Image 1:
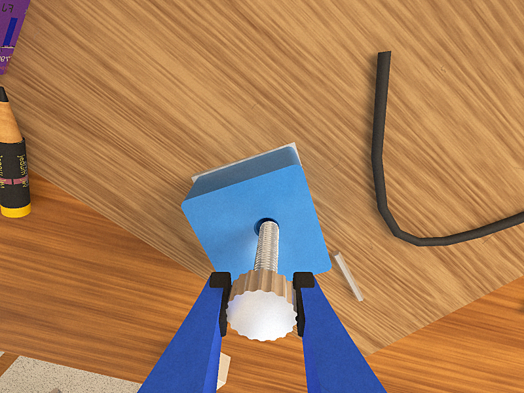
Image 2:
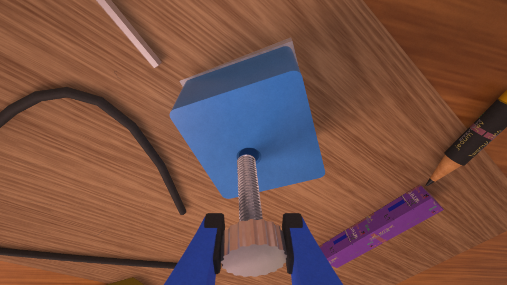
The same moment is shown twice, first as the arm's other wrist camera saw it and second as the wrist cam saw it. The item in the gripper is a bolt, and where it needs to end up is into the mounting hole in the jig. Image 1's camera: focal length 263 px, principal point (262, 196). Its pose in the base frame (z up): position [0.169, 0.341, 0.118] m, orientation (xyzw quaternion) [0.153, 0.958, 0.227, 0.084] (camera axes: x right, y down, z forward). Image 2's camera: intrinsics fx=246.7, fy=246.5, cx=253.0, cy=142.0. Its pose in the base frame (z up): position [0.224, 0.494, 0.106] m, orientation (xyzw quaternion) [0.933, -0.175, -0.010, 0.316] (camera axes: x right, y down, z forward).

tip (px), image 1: (269, 228)
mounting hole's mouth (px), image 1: (266, 228)
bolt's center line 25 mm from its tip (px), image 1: (266, 260)
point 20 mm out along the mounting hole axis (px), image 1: (267, 252)
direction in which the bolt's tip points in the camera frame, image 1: [0.08, -0.43, 0.90]
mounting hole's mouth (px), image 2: (249, 157)
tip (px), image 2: (246, 161)
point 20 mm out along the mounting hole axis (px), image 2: (248, 185)
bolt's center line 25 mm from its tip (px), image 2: (249, 198)
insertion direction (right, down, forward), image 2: [0.00, -0.62, 0.78]
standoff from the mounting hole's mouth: 2.2 mm
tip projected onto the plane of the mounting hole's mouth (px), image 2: (246, 158)
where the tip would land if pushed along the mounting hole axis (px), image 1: (269, 226)
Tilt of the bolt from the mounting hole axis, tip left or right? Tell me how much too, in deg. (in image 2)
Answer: 5 degrees left
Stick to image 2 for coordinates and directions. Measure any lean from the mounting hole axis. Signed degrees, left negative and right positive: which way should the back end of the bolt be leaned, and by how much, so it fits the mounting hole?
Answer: -5°
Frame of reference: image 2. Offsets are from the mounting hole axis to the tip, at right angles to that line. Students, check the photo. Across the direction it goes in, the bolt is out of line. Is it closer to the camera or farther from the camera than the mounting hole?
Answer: Farther
